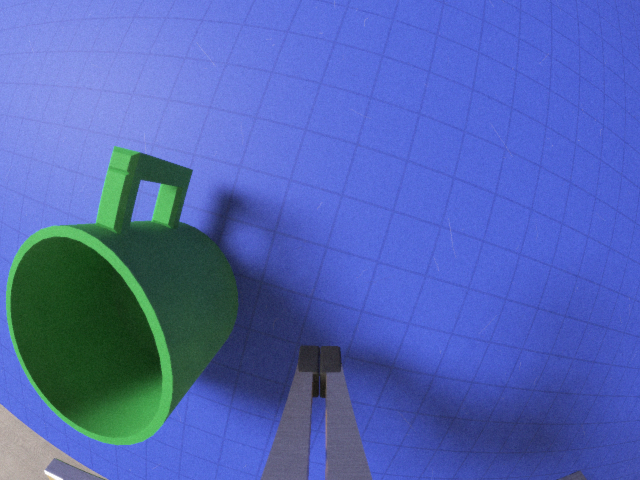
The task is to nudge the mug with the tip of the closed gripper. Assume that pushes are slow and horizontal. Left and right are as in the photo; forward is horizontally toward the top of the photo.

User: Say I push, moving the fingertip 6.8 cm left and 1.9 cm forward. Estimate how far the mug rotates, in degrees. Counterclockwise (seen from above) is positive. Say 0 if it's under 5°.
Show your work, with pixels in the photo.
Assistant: The push goes from (319, 357) to (166, 310).
In the photo, it goes mostly left.
The center of mass is at (139, 299).
The push's line passes through the center of mass.
Pushing left, through the center of mass, slides it with almost no turn.
Answer: 0

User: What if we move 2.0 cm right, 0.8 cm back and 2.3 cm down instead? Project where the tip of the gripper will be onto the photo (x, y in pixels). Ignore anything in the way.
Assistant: (359, 352)

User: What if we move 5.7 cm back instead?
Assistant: (319, 455)
